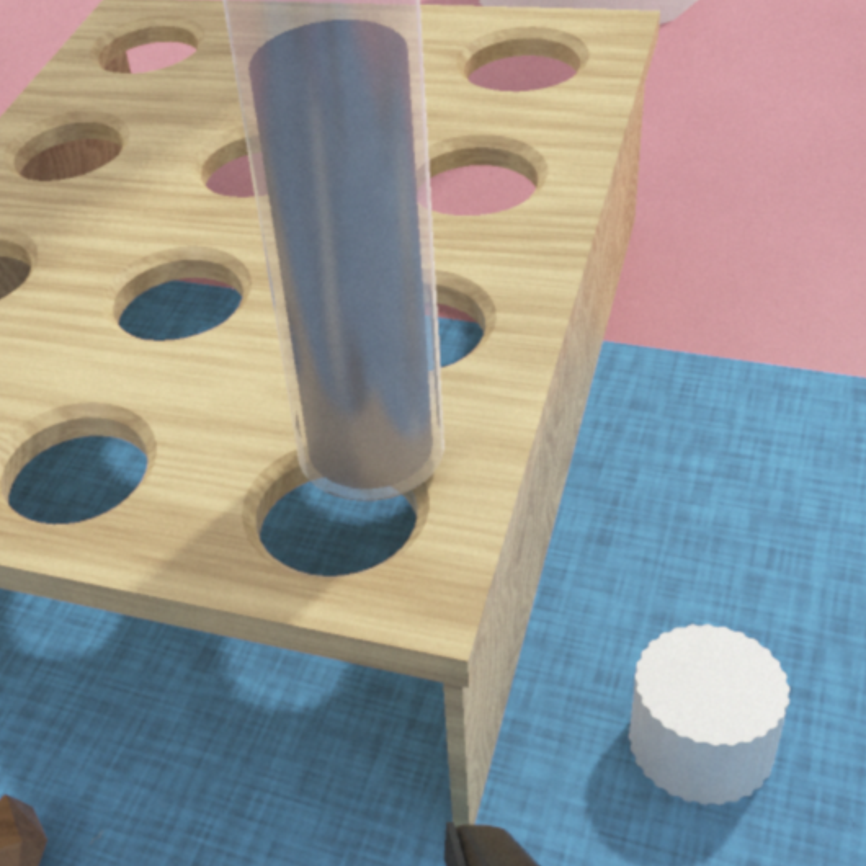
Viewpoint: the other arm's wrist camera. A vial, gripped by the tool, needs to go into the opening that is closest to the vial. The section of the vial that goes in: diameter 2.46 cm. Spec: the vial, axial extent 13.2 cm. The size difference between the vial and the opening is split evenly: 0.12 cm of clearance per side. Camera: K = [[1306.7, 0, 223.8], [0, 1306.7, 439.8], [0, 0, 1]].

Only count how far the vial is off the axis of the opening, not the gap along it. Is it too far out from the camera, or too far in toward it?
Too far out from the camera, 9.0 mm.
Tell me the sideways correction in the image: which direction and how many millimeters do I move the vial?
Left, 7.1 mm
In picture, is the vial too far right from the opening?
Yes
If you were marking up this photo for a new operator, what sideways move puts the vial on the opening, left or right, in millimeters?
Left, 7.1 mm
